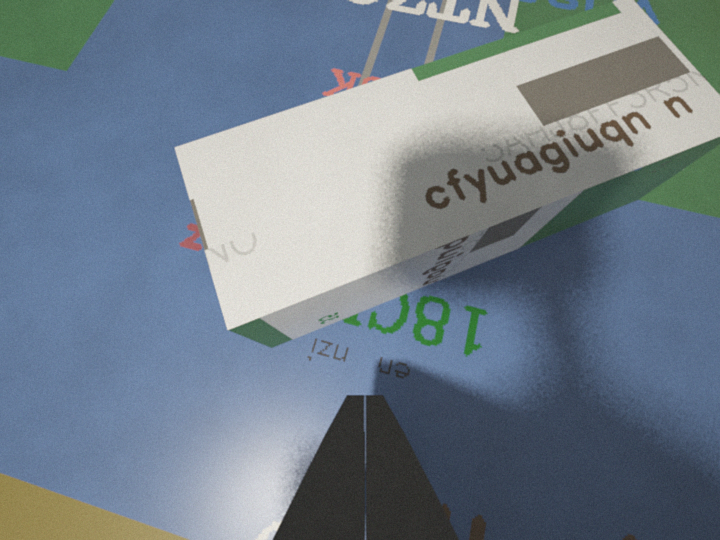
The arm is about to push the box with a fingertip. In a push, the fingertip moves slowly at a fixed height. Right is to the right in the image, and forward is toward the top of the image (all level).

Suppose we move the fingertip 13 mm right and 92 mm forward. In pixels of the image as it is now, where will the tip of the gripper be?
(400, 136)

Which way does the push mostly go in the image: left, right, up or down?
up

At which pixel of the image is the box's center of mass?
(444, 178)

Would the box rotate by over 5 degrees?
Yes
